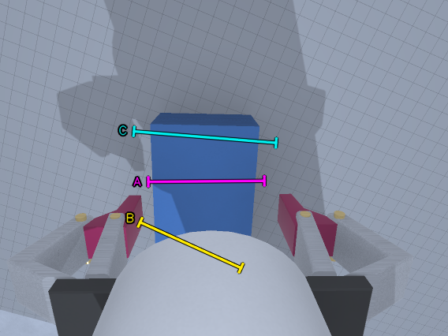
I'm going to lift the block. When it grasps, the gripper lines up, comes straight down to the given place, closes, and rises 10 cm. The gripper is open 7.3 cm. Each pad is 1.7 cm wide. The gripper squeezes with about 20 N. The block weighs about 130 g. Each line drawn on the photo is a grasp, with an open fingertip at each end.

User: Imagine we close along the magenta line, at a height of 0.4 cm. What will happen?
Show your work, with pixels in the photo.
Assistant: Open fingertips: (148, 181) and (264, 180)
Way in: clear.
The fingers overlap it by 2.6 cm from their tips.
Width at the pads: 5.4 cm
Once gripped, the pads press on it head-on.
Weight: about 130 g
Center of mass: (204, 189), 0.1 cm horizontally from the middle of where it's gripped
The pads can hold that.
Answer: It's held firmly, and lifts cleanly.
